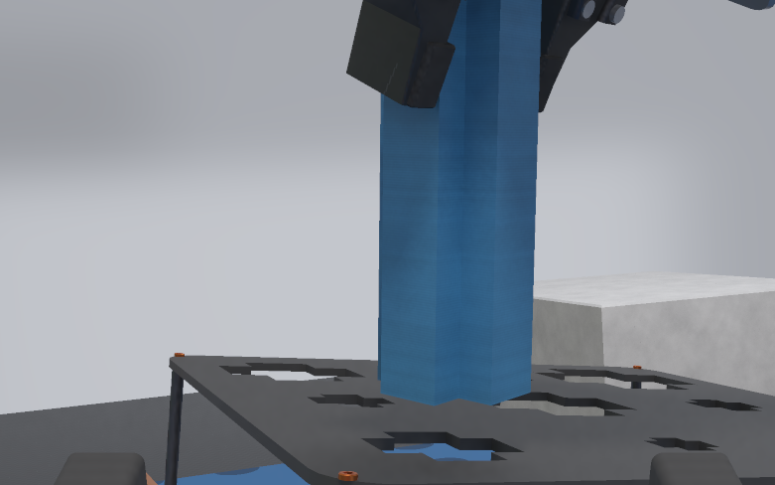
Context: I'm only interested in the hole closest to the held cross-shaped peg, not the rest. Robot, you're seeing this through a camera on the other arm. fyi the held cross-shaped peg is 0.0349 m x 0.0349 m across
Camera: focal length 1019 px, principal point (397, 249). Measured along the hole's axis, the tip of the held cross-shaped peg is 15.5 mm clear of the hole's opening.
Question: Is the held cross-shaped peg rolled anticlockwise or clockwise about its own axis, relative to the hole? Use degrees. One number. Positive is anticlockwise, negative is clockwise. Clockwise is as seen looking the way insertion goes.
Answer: 29
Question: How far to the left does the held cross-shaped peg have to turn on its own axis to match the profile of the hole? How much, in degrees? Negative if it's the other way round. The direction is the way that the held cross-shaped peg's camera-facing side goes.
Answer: 29
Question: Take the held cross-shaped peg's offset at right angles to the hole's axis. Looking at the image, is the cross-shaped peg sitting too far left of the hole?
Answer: No
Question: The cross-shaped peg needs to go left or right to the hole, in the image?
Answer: Left
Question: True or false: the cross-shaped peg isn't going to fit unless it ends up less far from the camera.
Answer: False
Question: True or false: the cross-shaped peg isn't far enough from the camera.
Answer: True
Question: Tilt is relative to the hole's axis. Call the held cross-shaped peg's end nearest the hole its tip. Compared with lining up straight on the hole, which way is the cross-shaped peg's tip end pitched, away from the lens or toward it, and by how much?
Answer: Away from the lens, 7°
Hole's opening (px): (442, 445)
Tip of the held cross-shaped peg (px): (452, 386)
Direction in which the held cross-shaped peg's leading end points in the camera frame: [-0.01, 0.99, 0.12]
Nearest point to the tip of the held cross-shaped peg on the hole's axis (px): (446, 383)
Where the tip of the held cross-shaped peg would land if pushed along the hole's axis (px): (448, 448)
